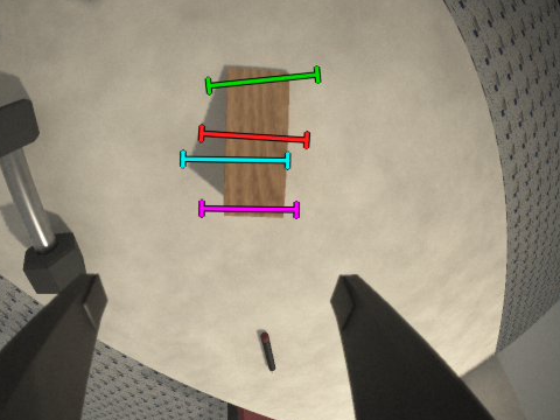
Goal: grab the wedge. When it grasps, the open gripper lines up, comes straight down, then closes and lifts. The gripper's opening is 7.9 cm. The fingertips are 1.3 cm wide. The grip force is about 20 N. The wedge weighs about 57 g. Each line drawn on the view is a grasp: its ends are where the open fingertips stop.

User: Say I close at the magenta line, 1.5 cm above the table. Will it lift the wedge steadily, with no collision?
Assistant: Yes.
